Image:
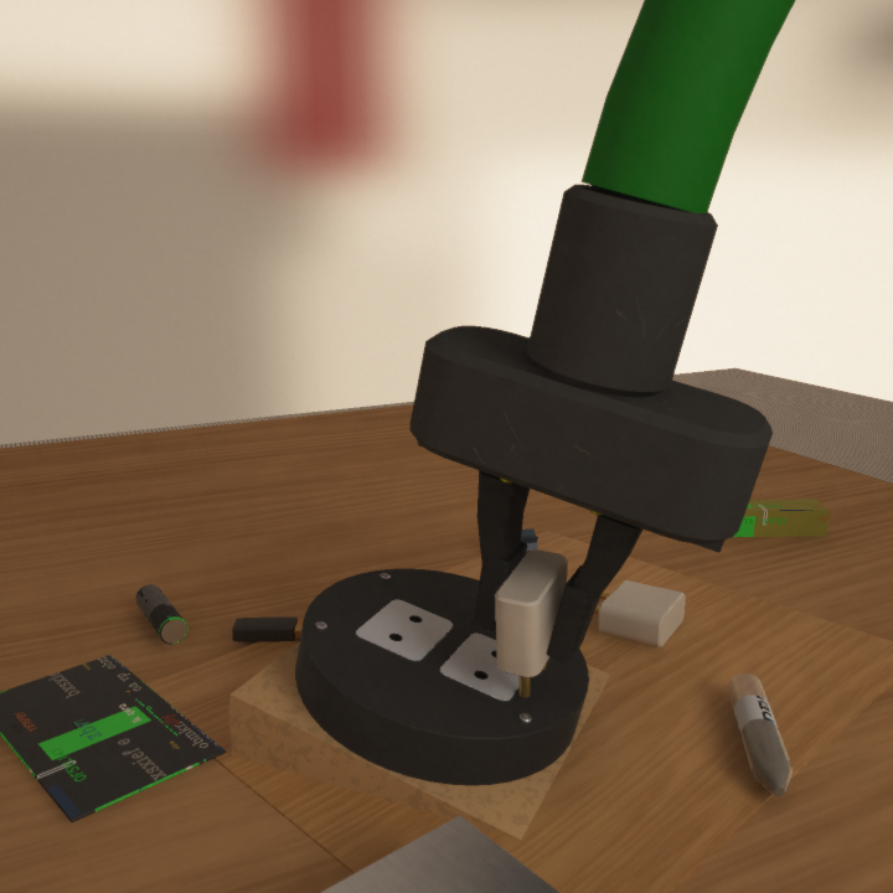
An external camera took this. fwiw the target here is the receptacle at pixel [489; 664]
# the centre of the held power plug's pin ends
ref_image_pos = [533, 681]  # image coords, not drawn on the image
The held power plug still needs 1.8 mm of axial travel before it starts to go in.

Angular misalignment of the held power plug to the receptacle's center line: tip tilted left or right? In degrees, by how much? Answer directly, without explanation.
13° right
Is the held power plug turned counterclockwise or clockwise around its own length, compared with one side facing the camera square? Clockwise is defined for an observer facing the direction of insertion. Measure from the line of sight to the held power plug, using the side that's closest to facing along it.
clockwise
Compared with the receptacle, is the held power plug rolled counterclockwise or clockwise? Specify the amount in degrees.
0°
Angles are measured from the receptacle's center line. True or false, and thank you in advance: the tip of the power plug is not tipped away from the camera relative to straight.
False
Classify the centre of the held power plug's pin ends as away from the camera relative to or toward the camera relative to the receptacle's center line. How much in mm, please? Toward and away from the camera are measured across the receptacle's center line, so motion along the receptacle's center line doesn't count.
5.8 mm toward
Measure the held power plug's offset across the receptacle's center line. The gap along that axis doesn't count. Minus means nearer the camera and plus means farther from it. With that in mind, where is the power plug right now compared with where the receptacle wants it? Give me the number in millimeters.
-5.8 mm
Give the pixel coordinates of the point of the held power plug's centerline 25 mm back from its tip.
[532, 629]
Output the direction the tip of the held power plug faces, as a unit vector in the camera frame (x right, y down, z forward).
[0.04, 0.92, 0.38]
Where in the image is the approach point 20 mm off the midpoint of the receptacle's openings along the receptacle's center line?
[500, 623]
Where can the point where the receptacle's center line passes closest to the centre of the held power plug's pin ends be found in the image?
[490, 660]
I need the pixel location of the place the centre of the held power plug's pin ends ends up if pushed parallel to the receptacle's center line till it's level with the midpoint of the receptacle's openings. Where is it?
[532, 685]
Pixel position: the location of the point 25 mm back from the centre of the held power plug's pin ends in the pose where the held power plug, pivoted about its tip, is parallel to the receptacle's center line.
[547, 629]
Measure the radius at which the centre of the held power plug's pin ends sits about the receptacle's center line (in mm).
19.8
